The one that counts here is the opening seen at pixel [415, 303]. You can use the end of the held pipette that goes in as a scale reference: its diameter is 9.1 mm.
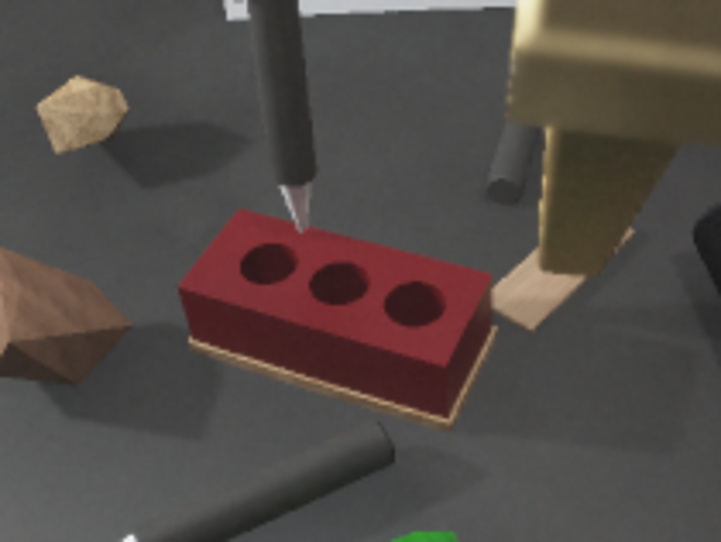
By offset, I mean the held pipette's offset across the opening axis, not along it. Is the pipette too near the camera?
No
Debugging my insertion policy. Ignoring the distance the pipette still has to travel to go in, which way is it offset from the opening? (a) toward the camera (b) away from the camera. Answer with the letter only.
b
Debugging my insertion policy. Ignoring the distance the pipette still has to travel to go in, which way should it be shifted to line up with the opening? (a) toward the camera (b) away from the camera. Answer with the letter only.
a
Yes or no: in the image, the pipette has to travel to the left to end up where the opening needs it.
No
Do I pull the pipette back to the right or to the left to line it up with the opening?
right
